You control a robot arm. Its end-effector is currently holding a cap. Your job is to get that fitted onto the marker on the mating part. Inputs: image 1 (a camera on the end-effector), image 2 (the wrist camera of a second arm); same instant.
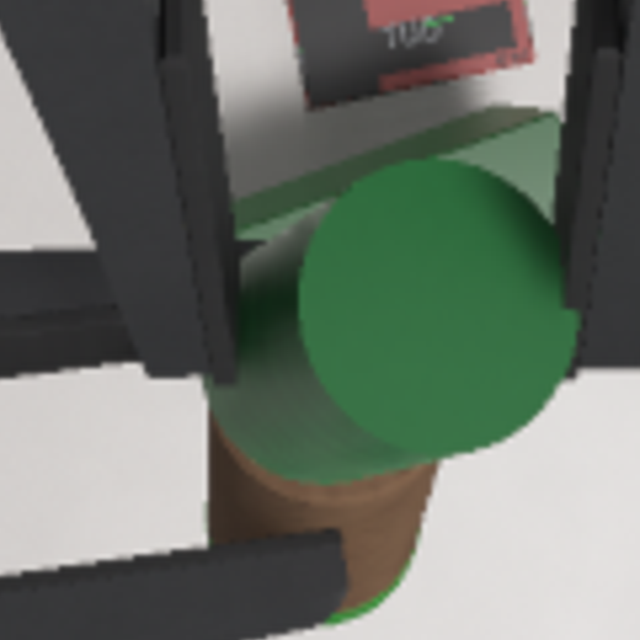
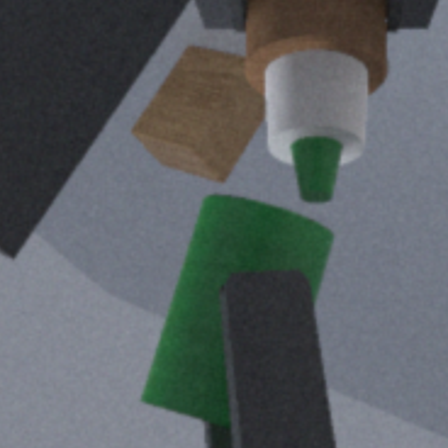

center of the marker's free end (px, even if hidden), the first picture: (346, 294)
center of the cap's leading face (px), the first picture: (319, 359)
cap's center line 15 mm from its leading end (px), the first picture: (378, 334)
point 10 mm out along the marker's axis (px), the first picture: (354, 241)
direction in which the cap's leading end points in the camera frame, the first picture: [-0.29, -0.04, 0.96]
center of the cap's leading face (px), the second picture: (269, 216)
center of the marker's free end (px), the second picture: (316, 197)
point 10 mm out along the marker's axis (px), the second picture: (316, 263)
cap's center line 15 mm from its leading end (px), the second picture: (238, 321)
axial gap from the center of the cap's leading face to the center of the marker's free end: 4.4 mm
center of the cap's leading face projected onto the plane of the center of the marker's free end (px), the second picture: (270, 187)
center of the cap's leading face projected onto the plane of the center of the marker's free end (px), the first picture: (317, 379)
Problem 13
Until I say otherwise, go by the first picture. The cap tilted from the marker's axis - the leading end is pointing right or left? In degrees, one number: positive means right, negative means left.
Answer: -14.8
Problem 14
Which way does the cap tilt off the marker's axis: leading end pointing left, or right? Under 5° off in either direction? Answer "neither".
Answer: left
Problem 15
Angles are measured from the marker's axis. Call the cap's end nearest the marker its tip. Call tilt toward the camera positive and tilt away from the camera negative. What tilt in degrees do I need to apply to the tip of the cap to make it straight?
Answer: +12.0°
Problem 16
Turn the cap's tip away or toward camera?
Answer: toward
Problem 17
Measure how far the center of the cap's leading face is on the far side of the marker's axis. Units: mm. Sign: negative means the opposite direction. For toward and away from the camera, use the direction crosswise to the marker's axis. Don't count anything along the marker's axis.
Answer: -7.3
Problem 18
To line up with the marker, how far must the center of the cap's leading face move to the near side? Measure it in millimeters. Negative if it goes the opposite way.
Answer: -7.3
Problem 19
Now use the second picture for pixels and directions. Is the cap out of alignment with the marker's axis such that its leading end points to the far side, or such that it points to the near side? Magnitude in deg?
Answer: 11.1° to the near side
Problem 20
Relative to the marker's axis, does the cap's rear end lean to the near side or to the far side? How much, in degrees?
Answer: 11.1° to the far side
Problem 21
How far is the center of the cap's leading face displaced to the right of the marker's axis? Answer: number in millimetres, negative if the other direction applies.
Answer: -6.6
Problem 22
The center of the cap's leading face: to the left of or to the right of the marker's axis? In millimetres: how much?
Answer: 6.6 mm left
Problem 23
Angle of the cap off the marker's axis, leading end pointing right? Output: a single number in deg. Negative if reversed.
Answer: +15.5
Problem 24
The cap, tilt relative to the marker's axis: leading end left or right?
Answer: right
